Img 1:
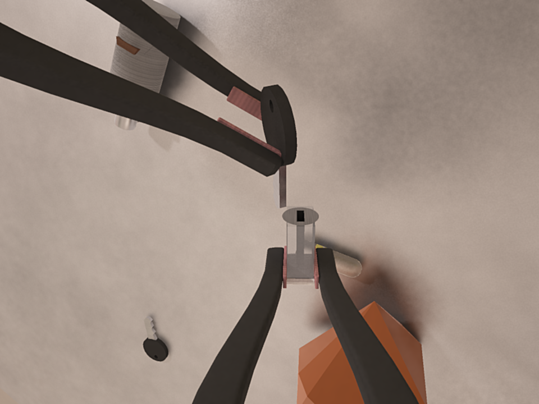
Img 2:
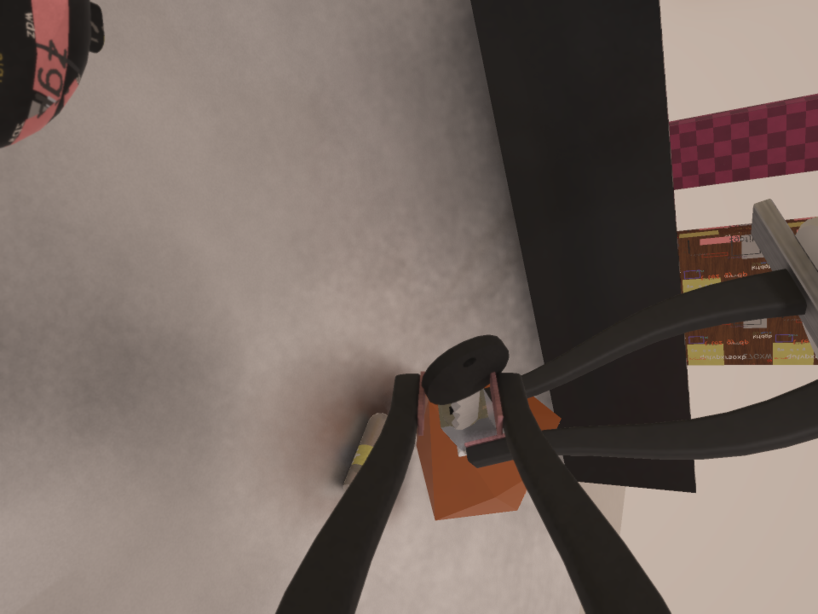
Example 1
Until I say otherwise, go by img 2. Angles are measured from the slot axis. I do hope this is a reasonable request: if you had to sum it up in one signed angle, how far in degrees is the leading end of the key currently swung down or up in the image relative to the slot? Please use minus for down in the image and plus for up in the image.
-2°
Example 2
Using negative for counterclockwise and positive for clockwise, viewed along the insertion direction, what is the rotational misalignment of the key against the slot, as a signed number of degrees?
-21°
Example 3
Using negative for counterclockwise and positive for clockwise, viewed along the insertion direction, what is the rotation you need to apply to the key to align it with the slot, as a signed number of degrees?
+21°
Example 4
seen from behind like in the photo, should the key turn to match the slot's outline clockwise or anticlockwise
clockwise
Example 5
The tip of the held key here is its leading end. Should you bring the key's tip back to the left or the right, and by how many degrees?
The right, 17°
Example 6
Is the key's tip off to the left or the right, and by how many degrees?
The left, 17°
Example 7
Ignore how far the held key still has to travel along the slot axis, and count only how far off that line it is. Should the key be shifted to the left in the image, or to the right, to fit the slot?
It should be shifted to the left.
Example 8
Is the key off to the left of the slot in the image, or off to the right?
It's off to the right.
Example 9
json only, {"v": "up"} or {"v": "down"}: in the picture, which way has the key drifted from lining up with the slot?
{"v": "down"}
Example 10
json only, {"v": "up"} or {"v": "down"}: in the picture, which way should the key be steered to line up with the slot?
{"v": "up"}
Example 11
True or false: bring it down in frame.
False
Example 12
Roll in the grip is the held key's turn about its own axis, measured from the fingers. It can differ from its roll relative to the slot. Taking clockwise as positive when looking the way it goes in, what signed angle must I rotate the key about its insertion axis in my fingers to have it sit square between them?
27°
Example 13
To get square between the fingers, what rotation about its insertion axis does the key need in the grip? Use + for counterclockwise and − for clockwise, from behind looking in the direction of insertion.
-27°
